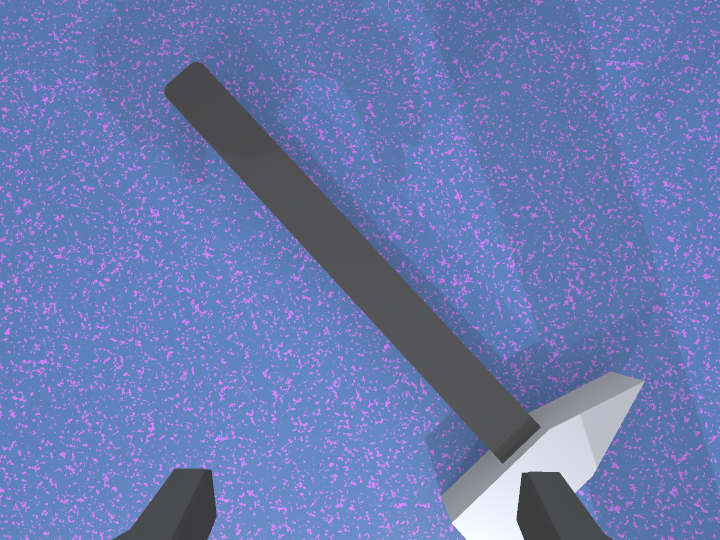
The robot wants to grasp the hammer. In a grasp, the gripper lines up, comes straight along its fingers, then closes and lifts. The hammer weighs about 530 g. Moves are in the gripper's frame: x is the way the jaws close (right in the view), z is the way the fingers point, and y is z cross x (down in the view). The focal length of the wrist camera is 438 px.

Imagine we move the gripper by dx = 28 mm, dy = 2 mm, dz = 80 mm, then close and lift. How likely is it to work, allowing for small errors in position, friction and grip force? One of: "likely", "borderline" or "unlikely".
unlikely

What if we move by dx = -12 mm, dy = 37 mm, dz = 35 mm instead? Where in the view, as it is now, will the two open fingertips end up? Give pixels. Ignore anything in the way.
(223, 503) and (444, 505)

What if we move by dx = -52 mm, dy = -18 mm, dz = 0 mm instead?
(9, 432) and (322, 435)

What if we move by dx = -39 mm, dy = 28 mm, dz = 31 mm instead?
(142, 491) and (371, 493)

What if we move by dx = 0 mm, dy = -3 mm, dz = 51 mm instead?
(258, 384) and (474, 386)

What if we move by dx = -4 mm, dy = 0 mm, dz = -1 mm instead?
(198, 495) and (504, 498)

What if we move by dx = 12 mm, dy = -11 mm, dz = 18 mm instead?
(270, 417) and (541, 419)

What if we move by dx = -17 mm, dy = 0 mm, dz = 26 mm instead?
(190, 432) and (440, 434)
